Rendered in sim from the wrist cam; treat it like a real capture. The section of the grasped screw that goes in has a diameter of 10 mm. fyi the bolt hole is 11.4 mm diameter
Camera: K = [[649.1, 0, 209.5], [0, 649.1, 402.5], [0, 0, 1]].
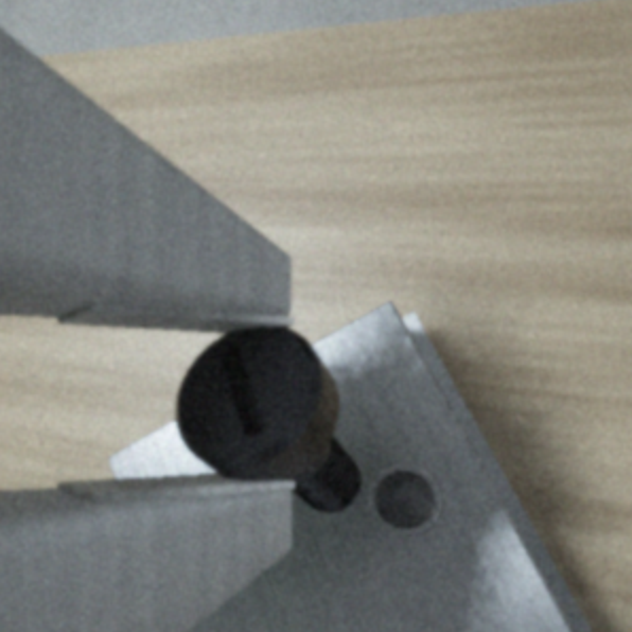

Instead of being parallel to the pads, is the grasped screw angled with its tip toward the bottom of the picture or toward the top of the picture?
down
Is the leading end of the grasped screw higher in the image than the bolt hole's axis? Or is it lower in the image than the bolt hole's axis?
higher
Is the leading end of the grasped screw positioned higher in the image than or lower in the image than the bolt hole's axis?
higher
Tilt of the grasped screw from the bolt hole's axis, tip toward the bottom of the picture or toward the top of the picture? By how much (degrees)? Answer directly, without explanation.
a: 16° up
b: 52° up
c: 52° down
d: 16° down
d
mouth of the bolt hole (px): [404, 499]
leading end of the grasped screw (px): [332, 483]
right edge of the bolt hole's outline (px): [434, 499]
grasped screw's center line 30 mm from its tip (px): [253, 402]
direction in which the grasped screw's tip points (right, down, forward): [0.46, 0.42, 0.78]
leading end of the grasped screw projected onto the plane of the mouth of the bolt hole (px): [374, 493]
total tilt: 16°
